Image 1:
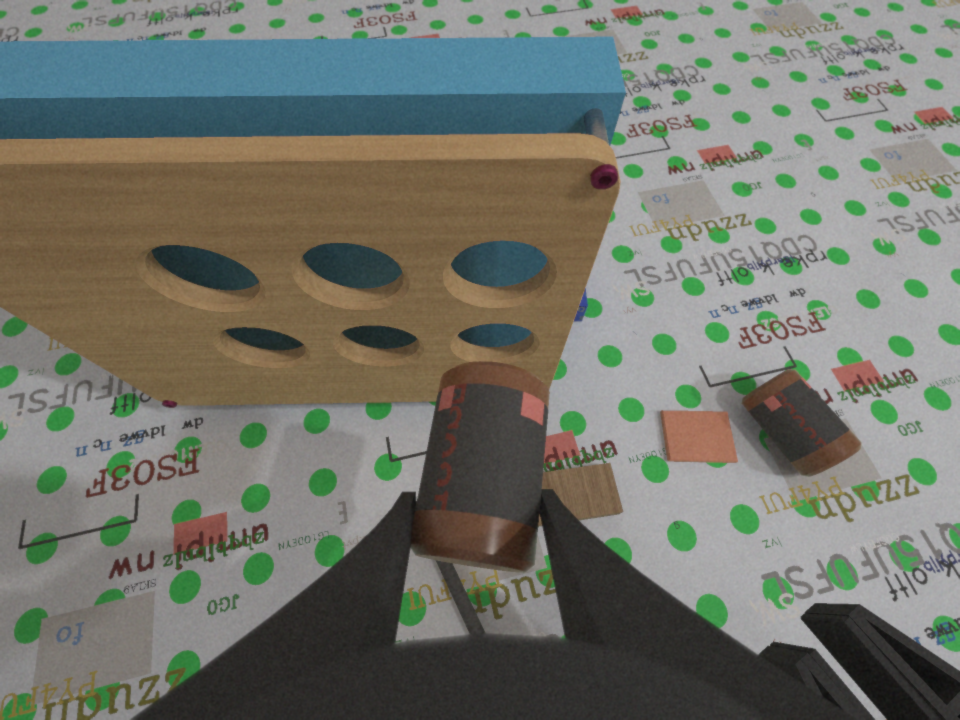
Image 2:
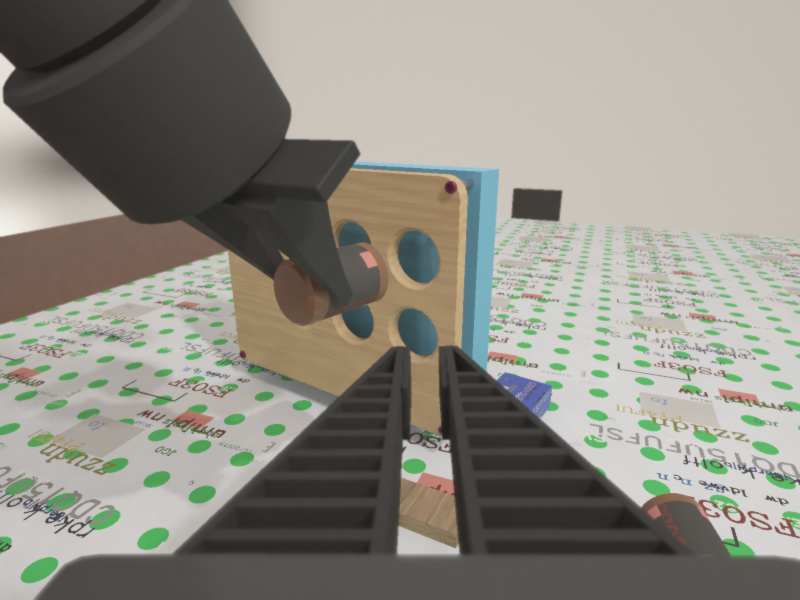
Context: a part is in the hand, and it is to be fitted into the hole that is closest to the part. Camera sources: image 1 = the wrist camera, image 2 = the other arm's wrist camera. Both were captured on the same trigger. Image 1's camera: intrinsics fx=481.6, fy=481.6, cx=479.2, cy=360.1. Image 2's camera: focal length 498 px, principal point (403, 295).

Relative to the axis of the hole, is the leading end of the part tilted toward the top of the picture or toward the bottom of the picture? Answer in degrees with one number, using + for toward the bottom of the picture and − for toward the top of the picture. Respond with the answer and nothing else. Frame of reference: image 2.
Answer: +4

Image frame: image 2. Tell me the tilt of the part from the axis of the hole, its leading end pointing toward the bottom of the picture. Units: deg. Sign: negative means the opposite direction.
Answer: +4

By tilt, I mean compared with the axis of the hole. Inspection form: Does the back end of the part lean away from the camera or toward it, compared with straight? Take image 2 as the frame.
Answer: The back end leans 9° away from the camera.

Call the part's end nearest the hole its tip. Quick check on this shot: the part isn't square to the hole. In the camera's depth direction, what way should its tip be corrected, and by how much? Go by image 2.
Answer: Away from the camera, 9°

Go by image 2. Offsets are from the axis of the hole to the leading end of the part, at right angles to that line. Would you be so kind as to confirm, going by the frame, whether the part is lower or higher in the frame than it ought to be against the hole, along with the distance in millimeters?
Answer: Higher, 1.7 mm

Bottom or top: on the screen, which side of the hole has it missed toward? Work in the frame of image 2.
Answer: top

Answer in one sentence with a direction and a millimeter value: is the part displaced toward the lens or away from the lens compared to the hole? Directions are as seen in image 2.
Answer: It is displaced 2.0 mm away from the lens.

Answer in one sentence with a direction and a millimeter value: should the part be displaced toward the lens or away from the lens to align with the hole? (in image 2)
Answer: It should be displaced 2.0 mm toward the lens.
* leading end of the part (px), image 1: (495, 382)
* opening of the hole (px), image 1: (499, 277)
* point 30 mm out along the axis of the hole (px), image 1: (503, 362)
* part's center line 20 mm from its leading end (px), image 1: (486, 450)
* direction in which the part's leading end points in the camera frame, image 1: [0.14, -0.89, 0.42]
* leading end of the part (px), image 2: (369, 272)
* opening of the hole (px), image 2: (413, 259)
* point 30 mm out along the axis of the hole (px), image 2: (381, 271)
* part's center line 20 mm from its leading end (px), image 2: (339, 280)
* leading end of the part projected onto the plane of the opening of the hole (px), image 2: (409, 257)
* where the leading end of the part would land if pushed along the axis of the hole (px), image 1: (491, 276)
